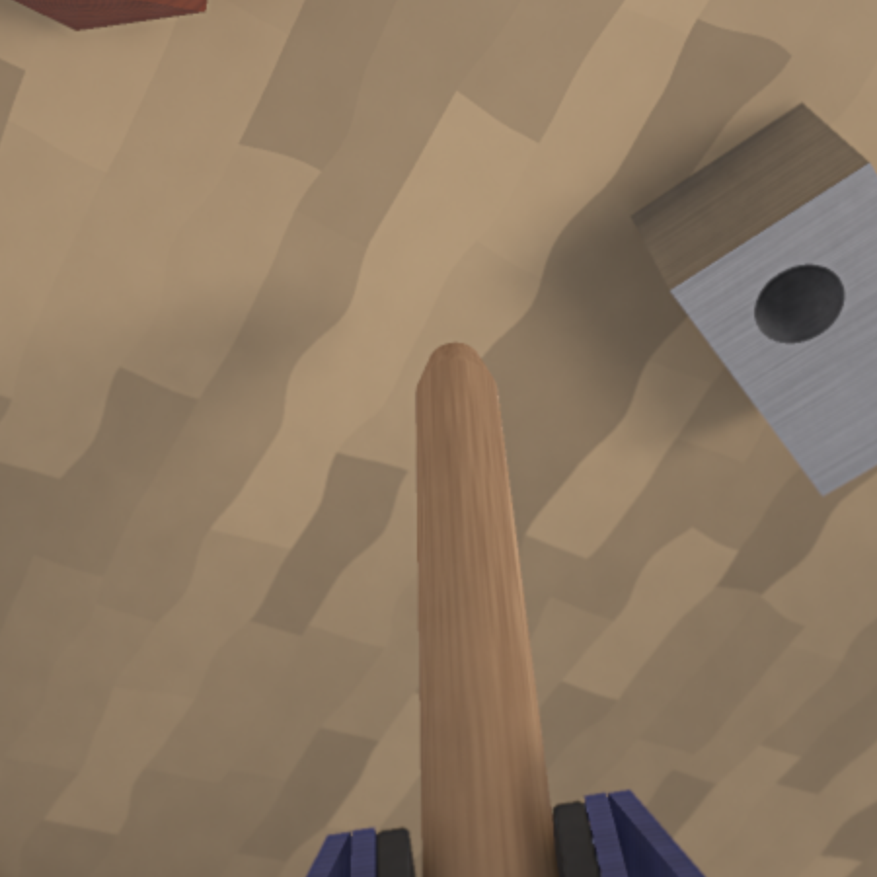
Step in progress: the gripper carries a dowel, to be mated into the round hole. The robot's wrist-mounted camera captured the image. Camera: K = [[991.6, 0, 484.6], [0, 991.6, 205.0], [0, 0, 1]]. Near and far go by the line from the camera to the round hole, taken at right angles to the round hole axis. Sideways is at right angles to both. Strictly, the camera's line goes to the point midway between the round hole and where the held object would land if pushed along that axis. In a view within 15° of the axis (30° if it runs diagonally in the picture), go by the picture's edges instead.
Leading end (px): [454, 363]
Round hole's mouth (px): [799, 304]
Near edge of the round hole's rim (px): [787, 268]
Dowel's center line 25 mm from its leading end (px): [465, 521]
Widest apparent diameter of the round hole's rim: 95 px
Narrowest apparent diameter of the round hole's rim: 73 px
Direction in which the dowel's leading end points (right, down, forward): [-0.07, -0.48, 0.88]

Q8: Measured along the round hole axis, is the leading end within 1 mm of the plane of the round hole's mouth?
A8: No
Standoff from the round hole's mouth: 3 mm
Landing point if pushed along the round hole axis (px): [452, 348]

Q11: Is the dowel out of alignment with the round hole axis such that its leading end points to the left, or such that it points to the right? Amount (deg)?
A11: Right, 3°

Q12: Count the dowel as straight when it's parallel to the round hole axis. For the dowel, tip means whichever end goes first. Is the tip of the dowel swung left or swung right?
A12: It's swung right.

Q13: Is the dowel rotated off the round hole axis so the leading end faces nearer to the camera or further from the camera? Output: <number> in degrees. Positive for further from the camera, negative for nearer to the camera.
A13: -1

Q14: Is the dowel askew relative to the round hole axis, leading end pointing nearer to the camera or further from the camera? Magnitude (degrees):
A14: Nearer, 1°
